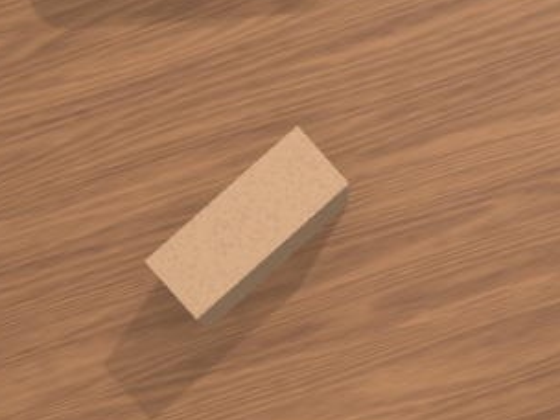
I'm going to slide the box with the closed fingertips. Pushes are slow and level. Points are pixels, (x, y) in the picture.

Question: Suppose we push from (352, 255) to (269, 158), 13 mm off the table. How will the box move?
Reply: It slides, and turns counterclockwise by about 45° (seen from above).
